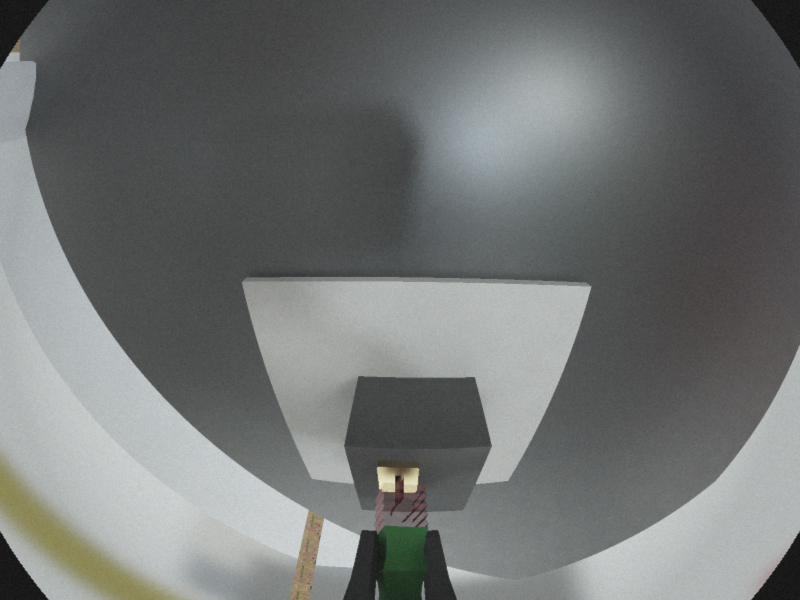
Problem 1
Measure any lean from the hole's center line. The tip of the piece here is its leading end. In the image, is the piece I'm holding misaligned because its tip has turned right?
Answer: No
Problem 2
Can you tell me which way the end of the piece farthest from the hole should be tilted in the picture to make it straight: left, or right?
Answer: Left
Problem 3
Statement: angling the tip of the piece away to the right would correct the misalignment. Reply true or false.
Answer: true
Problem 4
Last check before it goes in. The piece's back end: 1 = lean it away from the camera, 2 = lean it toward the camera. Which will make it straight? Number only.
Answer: 2
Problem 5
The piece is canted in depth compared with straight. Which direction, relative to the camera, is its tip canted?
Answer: Toward the camera
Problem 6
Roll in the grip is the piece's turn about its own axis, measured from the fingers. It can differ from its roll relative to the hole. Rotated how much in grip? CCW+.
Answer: -12°
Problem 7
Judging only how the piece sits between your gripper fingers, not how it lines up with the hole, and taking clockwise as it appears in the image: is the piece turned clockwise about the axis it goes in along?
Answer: Yes
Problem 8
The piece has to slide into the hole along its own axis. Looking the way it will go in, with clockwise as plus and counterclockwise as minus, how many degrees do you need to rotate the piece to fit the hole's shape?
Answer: -12°
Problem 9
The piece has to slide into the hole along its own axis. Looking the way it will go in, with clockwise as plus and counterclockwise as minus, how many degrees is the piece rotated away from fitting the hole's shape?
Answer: +12°
